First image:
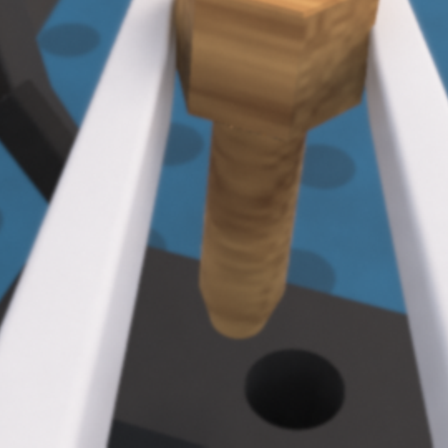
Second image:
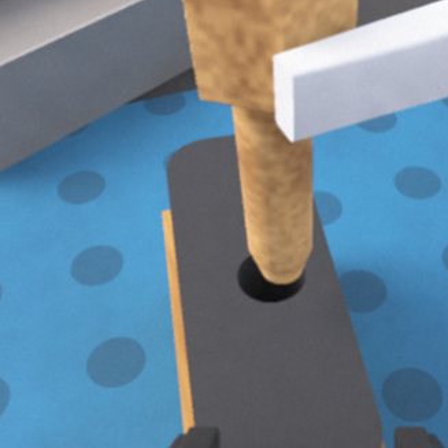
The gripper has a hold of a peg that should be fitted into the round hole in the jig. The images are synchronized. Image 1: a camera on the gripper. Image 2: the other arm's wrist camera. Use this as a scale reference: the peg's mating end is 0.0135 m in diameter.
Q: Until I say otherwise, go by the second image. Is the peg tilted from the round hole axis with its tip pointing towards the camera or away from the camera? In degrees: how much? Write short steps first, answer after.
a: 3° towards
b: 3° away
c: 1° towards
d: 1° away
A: If it were straight, the peg would be seen about 39° from end-on
It's seen about 42° from end-on
Its top leans 42 - 39 = 3° away from the camera, so its tip points towards the camera
Answer: a

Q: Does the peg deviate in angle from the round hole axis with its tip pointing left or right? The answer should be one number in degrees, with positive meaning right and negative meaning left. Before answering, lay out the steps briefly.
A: Tip at x=282, y=268
50 mm back along its center line: x=269, y=56
If it were straight, that would be at x=271, y=65
The difference has a component of 1.2 px left
At about 6.45 px/mm, that's 1.2 / 6.45 = 0.2 mm
Its top leans asin(0.2 / 50) = 0° that way
Answer: 0

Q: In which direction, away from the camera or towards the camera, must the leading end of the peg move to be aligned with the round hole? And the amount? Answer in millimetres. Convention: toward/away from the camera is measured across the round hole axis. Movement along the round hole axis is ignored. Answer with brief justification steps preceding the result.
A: The second image: tip at x=282, y=268, round hole at x=271, y=274
The first image: tip at x=237, y=317, round hole at x=294, y=388
Let g be the gap along the axis, d the offset away from the second image's camera, and s the offset to the right in the second image
s ≈ 2.5 mm
In the second image it looks 1.3 mm out along the axis: 0.62 g + 0.79 d - 0.01 s = 1.3
In the first image it looks 10.1 mm out along the axis: 0.64 g - 0.26 d - 0.72 s = 10.1
Solving: g = 14.6 mm, d = -9.8 mm
Answer: away, 9.8 mm

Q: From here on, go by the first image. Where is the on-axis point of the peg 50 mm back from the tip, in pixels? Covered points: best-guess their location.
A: x=266, y=68

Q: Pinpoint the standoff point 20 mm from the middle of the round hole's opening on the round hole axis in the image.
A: x=302, y=304

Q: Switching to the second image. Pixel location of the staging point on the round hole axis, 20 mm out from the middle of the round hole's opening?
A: x=267, y=219

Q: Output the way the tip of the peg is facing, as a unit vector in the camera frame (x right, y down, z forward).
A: [0.01, 0.63, 0.77]

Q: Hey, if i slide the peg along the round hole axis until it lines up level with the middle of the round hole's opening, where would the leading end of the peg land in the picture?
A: x=284, y=306

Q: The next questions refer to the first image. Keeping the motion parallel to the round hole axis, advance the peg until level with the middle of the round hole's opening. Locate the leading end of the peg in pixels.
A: x=235, y=377
